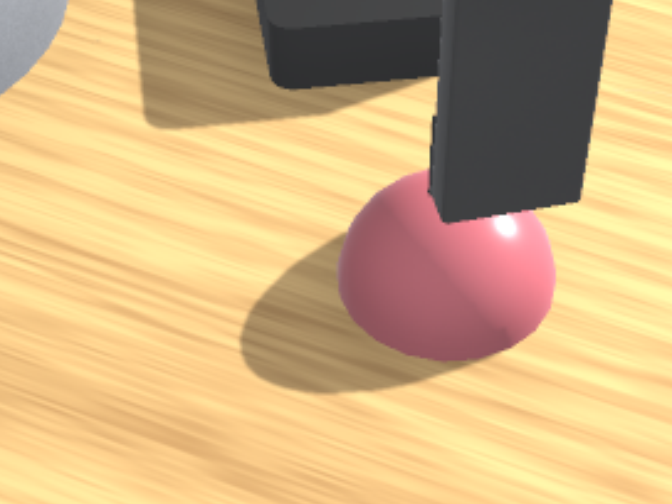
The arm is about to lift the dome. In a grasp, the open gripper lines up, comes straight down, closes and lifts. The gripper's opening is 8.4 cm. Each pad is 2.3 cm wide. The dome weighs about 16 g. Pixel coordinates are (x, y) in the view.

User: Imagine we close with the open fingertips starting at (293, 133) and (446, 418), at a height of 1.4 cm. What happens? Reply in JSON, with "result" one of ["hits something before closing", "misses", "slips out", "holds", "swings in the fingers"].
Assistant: {"result": "slips out"}
